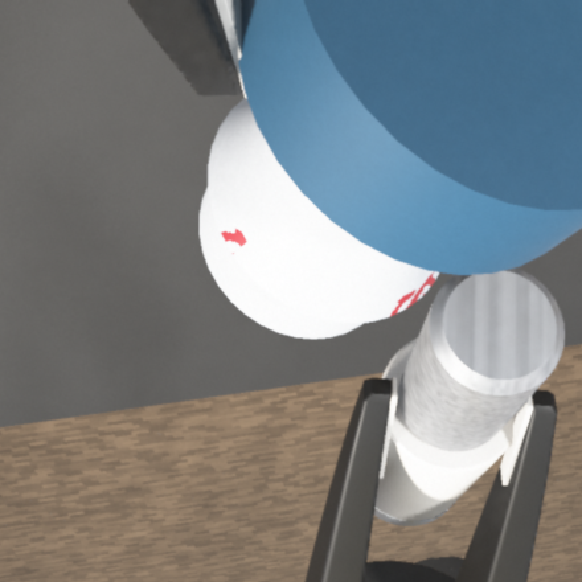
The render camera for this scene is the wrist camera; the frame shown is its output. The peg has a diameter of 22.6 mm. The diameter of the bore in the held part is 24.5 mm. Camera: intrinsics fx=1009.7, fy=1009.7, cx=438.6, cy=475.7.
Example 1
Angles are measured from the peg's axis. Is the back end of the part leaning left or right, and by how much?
Right, 16.2°
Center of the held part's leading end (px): [301, 240]
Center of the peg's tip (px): [500, 324]
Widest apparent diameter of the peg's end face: 115 px
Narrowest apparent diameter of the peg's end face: 106 px
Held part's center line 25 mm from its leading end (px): [361, 168]
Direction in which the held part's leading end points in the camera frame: [-0.44, 0.17, 0.88]
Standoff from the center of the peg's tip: 4.6 mm
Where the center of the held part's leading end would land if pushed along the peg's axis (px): [300, 252]
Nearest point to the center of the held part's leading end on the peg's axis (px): [506, 314]
